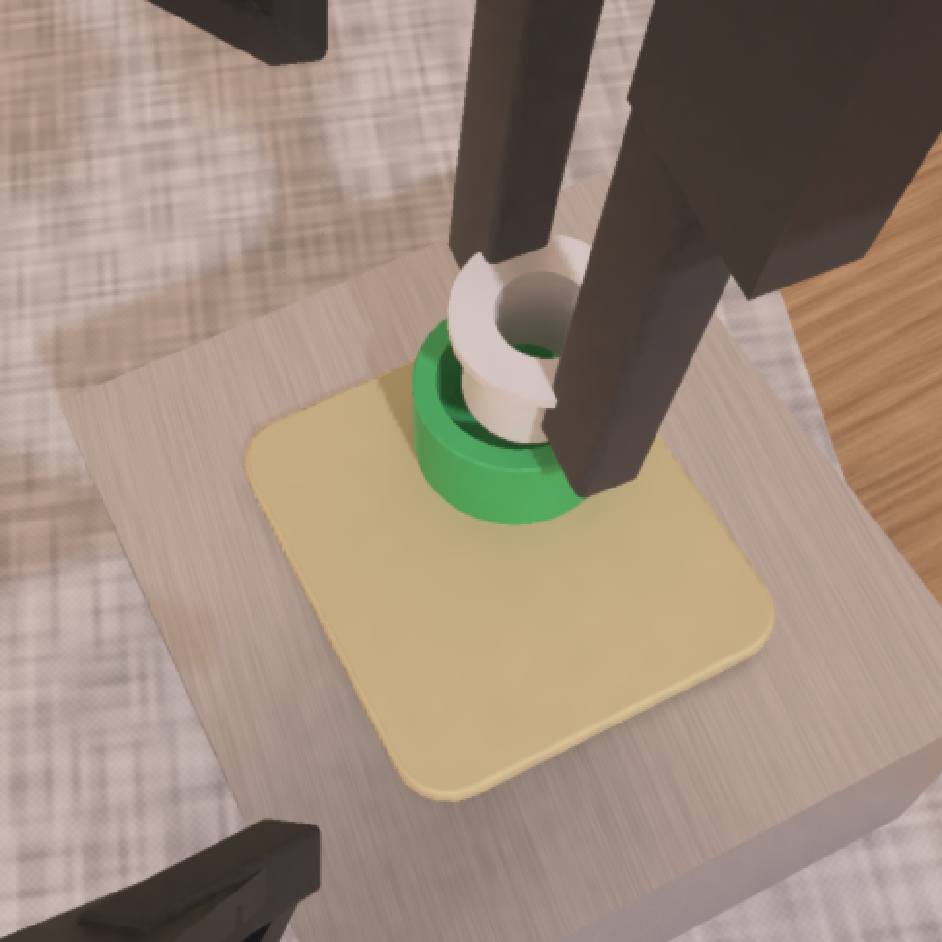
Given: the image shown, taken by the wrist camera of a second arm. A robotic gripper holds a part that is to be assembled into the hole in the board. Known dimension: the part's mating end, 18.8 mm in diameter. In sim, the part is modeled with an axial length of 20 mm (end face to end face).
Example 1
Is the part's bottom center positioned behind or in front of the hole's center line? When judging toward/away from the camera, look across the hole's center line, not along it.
in front
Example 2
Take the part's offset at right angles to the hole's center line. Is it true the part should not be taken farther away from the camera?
No
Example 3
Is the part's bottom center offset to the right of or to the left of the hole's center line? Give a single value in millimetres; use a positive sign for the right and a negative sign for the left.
1.5
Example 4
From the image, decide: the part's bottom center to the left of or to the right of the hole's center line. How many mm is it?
1.5 mm right
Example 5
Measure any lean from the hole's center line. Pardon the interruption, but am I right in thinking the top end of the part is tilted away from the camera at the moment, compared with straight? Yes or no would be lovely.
No
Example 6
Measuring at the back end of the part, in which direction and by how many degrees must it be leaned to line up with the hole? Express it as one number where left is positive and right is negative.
+4.0°
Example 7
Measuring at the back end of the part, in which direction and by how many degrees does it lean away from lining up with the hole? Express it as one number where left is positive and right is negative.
-4.0°
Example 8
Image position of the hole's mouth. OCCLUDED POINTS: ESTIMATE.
(517, 379)
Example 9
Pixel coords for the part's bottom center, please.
(526, 384)
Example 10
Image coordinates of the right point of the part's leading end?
(591, 391)
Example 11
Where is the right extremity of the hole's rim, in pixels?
(598, 385)
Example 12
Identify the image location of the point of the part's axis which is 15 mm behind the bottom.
(539, 334)
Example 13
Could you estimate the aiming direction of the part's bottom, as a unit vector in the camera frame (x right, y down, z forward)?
[0.00, 0.41, 0.91]
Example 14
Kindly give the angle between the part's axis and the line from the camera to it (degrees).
27.5
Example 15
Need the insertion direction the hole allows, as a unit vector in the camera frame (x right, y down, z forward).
[0.05, 0.51, 0.86]
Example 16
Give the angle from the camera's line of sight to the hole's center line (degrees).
33.3
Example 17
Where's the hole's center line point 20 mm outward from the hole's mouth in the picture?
(523, 298)
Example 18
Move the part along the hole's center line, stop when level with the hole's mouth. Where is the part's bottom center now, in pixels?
(526, 392)
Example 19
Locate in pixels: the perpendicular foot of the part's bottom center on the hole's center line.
(517, 371)
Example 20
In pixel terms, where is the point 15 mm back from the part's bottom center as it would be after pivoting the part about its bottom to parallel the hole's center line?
(532, 324)
